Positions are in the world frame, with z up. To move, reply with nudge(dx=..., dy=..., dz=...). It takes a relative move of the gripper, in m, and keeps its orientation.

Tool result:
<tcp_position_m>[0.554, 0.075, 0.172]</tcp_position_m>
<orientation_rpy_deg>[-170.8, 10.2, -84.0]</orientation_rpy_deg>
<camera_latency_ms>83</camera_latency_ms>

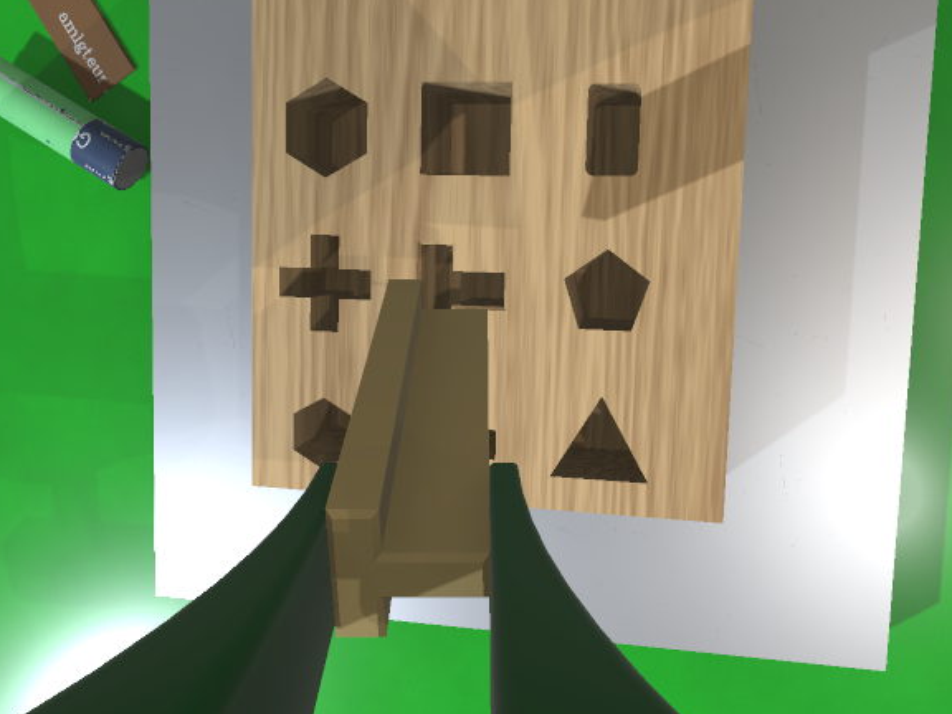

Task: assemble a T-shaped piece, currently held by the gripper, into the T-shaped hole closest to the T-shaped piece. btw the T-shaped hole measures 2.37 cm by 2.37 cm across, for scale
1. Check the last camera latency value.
83 ms
